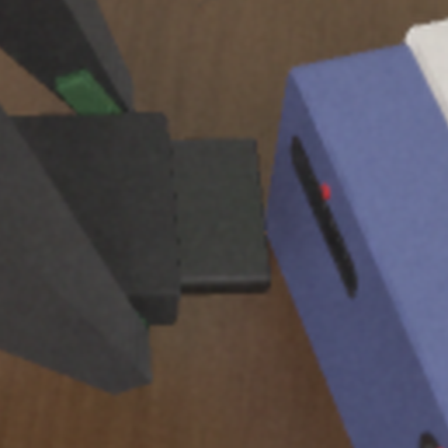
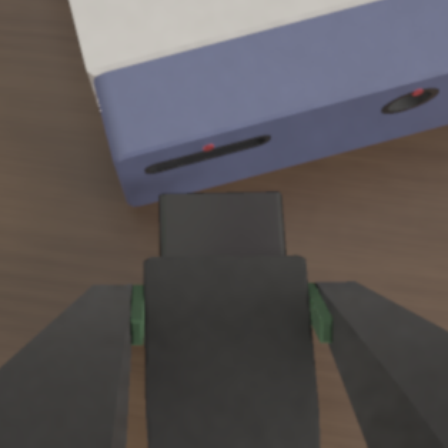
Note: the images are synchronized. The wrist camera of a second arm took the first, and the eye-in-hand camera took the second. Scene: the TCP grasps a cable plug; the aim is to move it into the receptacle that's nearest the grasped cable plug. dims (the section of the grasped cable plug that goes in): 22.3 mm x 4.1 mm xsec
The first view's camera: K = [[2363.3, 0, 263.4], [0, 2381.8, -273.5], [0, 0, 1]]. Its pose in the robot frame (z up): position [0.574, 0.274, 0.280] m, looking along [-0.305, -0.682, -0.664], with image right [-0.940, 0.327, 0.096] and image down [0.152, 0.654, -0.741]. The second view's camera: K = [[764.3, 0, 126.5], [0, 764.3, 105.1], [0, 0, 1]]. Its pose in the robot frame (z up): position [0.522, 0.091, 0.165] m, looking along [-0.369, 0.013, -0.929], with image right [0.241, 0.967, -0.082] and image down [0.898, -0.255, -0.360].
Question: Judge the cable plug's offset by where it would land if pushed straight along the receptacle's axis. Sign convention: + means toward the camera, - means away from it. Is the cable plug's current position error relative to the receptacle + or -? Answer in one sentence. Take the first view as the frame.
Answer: The error is +.
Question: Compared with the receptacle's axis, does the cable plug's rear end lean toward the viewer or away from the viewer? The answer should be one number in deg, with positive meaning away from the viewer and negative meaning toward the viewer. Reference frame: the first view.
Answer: 8
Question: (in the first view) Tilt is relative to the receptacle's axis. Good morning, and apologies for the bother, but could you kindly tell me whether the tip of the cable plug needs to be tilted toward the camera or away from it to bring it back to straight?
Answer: Away
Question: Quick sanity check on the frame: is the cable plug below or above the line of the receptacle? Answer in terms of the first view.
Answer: Above
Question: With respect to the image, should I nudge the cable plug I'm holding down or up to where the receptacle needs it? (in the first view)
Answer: down
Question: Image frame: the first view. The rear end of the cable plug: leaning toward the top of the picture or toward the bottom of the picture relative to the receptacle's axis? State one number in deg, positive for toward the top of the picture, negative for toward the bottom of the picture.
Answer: 11
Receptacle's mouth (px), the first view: [323, 214]
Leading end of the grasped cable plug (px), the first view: [262, 213]
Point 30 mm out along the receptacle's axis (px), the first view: [105, 265]
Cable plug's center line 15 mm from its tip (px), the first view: [147, 216]
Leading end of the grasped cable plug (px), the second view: [219, 194]
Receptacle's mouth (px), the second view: [207, 154]
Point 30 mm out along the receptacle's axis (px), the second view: [255, 312]
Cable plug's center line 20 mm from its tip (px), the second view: [225, 307]
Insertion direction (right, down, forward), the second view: [-0.24, -0.90, 0.37]
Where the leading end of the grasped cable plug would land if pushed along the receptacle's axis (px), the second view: [206, 150]
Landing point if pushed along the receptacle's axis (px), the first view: [324, 199]
